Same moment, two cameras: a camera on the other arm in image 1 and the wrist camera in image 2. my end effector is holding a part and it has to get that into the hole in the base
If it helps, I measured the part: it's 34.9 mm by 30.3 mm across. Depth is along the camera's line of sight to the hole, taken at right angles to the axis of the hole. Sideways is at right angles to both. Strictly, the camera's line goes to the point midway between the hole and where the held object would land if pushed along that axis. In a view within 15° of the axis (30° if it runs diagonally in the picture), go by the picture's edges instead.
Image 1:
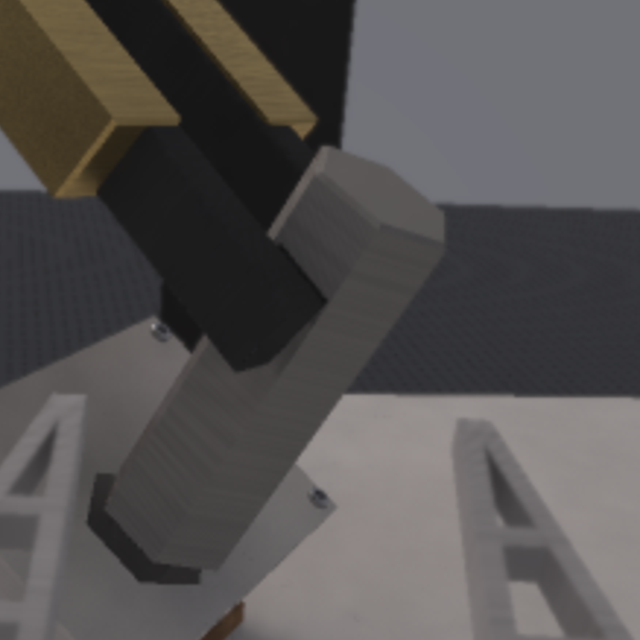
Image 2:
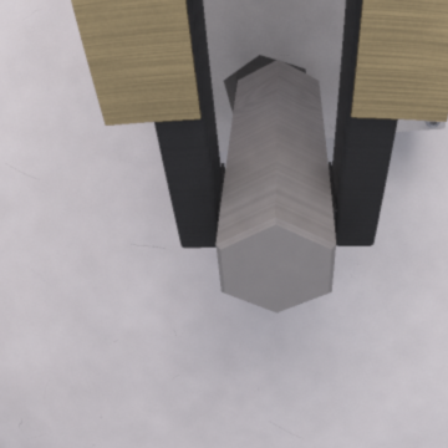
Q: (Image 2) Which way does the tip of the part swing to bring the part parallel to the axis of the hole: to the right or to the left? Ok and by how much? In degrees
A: 1° left
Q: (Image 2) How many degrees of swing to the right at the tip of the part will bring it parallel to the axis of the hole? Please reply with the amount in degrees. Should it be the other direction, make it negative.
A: -1
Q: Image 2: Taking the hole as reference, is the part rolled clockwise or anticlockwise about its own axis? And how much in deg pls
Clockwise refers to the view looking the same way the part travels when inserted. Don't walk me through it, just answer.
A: 9° clockwise
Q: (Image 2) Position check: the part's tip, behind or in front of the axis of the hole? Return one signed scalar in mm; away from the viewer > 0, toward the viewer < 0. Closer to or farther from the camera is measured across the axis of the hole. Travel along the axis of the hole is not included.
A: +1.1
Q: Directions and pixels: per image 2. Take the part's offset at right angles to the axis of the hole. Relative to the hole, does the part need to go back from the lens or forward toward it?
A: Forward toward the lens, 1.1 mm.
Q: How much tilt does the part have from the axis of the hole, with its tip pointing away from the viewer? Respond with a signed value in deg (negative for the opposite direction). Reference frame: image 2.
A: +8
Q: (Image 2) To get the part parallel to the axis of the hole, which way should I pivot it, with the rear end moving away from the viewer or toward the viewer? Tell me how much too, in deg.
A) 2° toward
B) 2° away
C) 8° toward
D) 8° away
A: D
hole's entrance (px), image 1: (147, 528)
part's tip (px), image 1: (165, 522)
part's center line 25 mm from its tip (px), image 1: (215, 447)
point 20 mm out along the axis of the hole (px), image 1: (195, 477)
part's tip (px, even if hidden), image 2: (278, 98)
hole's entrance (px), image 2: (268, 93)
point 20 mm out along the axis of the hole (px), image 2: (267, 123)
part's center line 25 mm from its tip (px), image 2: (278, 130)
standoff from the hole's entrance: 2.3 mm
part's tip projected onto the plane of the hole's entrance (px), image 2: (278, 95)
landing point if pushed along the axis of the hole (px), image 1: (160, 528)
